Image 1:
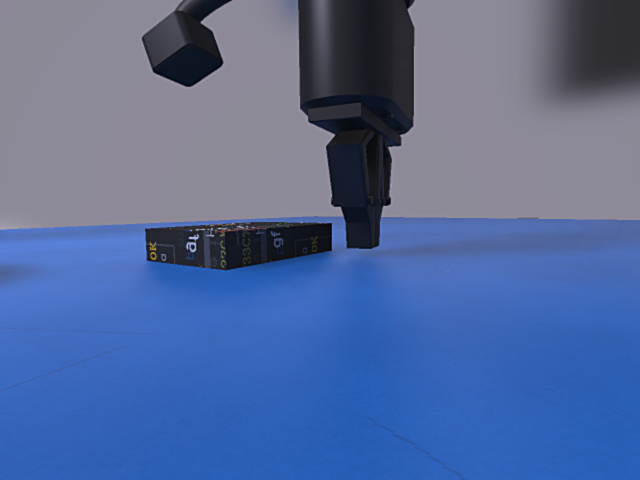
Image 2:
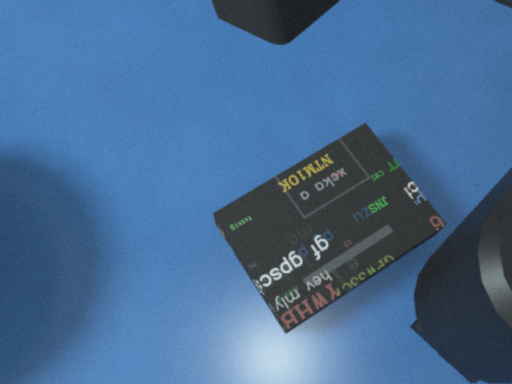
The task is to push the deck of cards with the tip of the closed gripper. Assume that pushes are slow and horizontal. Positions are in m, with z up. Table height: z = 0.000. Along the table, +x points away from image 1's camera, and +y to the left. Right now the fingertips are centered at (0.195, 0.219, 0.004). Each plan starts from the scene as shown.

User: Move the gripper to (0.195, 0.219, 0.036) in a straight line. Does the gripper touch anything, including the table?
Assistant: No

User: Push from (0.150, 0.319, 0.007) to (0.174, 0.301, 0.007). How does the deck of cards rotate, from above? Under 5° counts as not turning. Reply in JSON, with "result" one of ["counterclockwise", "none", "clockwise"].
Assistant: {"result": "none"}

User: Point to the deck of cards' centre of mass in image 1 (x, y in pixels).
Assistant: (246, 240)

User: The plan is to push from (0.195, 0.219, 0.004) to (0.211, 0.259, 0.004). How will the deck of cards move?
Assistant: It slides, and turns counterclockwise by about 20° (seen from above).

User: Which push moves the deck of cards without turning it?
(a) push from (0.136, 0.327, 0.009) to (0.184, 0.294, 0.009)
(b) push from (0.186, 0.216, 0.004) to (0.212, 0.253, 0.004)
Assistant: (a)

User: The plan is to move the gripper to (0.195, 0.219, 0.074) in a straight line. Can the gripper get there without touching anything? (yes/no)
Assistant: yes
